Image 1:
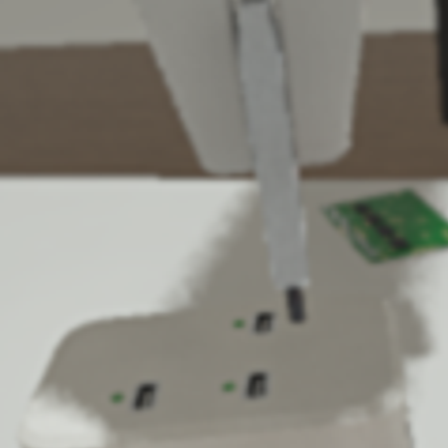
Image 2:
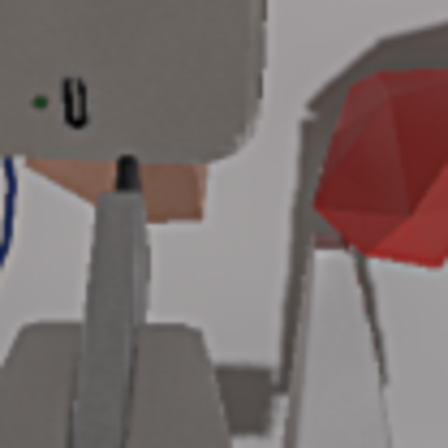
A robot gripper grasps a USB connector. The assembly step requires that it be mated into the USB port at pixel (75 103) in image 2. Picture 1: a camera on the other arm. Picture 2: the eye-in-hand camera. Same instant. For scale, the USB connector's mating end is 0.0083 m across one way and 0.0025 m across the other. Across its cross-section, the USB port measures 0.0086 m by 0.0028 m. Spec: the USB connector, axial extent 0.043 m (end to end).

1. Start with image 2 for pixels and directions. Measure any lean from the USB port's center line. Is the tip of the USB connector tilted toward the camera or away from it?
toward

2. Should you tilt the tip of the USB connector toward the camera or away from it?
away

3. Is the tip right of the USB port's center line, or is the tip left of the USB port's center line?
Right

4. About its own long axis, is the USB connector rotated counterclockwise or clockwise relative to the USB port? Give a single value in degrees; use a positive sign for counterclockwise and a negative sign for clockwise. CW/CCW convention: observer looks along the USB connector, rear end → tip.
2

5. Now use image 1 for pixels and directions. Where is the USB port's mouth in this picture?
(256, 385)

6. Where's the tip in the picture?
(297, 310)

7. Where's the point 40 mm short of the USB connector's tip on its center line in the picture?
(255, 16)

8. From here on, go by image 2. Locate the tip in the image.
(130, 175)

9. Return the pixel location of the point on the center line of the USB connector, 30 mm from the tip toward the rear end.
(108, 407)

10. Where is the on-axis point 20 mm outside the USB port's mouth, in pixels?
(54, 228)

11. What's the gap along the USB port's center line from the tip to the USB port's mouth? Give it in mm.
11.3 mm

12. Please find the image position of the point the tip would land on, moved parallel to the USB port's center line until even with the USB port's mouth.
(137, 107)

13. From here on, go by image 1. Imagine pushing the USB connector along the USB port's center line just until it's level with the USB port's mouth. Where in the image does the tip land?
(306, 381)
